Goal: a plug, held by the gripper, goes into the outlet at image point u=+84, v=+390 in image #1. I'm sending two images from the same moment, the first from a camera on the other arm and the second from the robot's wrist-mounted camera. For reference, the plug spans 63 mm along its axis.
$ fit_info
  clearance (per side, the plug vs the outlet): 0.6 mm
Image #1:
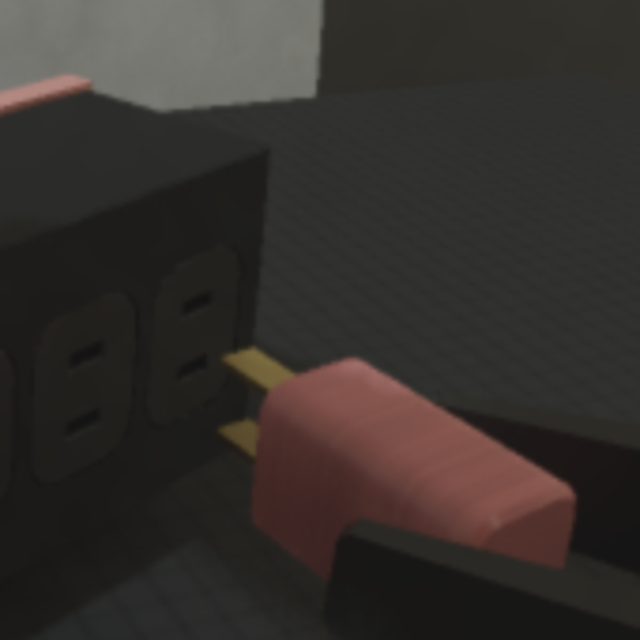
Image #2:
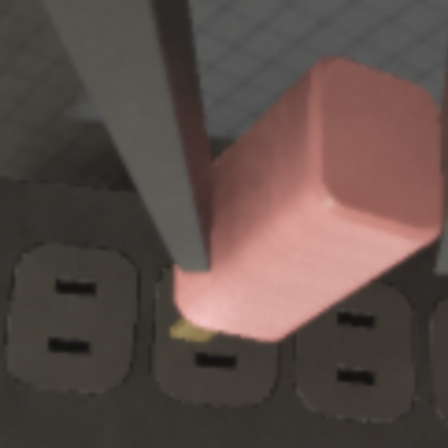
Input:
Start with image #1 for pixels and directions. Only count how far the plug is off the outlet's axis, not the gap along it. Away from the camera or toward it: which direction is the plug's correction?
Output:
Toward the camera.
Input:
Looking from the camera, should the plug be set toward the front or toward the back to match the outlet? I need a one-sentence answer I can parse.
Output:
It should be set toward the front.
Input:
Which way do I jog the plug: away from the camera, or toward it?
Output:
toward
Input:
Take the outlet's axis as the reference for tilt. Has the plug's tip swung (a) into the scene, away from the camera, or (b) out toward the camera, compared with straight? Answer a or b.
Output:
a
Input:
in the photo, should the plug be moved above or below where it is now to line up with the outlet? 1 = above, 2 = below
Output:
2
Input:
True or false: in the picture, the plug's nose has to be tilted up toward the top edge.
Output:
False
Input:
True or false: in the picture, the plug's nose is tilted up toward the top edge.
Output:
True
